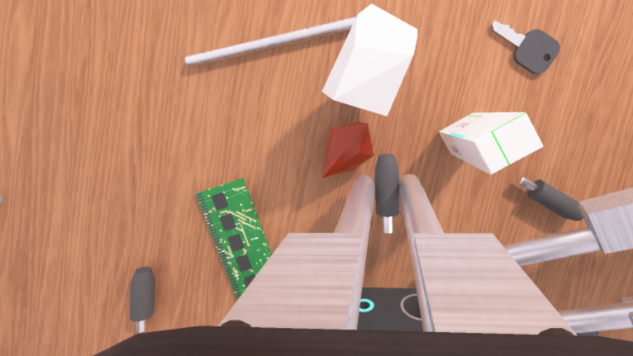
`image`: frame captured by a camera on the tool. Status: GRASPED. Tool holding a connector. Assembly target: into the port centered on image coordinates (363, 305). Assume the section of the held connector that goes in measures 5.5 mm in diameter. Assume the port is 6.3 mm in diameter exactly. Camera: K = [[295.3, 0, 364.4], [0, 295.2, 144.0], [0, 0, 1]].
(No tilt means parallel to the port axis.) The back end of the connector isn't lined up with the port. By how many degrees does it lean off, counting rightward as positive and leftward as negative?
-2°
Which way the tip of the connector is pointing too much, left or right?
It points too much to the right.
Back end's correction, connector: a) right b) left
a
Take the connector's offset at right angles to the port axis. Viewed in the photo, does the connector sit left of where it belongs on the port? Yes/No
No
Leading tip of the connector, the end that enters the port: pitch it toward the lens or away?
Toward the lens
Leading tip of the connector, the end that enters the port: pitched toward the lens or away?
Away
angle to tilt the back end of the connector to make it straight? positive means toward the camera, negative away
-2°
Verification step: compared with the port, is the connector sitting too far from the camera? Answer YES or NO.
YES
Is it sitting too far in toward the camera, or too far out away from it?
Too far out away from it
